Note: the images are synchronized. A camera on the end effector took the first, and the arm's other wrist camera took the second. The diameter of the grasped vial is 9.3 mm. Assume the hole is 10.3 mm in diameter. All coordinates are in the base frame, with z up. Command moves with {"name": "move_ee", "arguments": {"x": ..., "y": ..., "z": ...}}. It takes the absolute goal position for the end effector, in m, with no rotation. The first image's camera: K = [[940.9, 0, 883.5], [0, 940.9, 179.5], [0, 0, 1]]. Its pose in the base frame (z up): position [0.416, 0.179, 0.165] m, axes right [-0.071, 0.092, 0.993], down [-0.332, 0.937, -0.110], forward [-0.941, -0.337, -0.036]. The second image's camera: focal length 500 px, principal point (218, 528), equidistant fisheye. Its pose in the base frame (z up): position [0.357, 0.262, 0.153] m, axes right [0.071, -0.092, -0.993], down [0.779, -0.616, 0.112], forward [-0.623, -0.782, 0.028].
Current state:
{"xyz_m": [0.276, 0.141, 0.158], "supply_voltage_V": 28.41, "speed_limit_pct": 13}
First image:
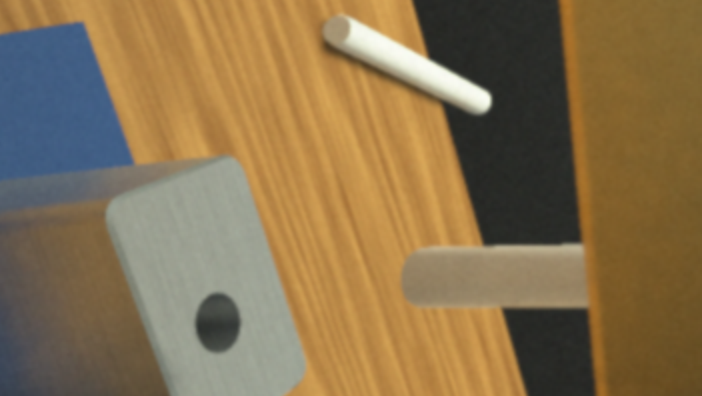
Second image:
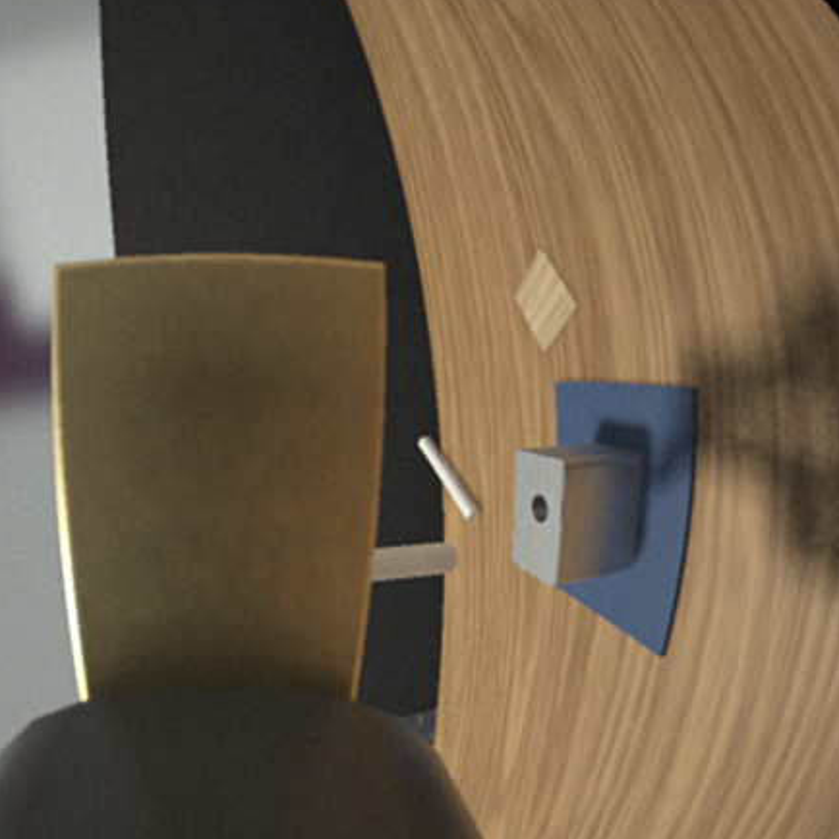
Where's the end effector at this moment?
[0.276, 0.141, 0.158]
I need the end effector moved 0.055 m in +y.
{"name": "move_ee", "arguments": {"x": 0.276, "y": 0.196, "z": 0.158}}
